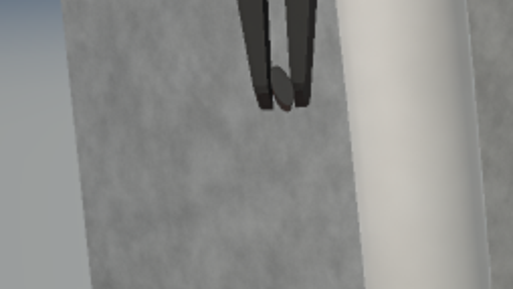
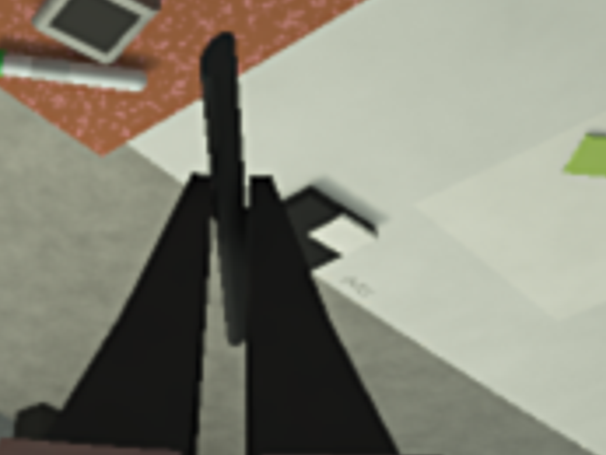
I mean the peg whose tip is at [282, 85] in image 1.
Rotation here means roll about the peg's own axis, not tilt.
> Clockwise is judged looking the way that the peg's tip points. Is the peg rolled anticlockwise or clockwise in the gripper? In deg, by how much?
clockwise, 15°
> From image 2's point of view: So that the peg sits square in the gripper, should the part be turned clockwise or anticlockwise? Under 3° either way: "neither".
anticlockwise
